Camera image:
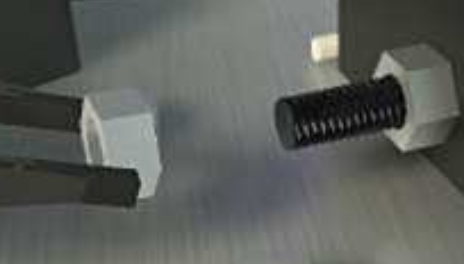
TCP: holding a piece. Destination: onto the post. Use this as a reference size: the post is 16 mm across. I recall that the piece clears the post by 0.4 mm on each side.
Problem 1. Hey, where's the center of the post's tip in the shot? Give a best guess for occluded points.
[282, 125]
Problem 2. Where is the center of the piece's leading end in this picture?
[144, 141]
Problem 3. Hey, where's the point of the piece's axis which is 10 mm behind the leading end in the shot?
[108, 147]
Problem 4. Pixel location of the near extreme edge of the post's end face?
[290, 123]
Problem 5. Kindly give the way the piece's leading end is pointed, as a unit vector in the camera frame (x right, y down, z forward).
[0.92, -0.19, 0.35]
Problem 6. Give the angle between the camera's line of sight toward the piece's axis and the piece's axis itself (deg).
75
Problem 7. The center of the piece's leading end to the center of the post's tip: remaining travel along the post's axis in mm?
39.8 mm
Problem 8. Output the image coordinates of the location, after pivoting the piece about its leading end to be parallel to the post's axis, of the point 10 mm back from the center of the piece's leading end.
[107, 149]
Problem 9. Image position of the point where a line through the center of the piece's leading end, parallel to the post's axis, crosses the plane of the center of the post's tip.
[282, 112]
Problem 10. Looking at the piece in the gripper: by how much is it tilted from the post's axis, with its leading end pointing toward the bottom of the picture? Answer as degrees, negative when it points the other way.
2
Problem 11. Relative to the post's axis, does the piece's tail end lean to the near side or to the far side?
near side
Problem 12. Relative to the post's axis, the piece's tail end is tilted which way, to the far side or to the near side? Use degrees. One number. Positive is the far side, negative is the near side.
-7
